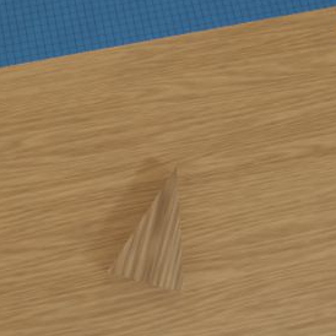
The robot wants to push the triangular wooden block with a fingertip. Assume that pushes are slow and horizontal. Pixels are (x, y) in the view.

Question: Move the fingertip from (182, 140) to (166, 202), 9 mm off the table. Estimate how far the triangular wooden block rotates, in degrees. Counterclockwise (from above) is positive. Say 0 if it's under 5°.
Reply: 0
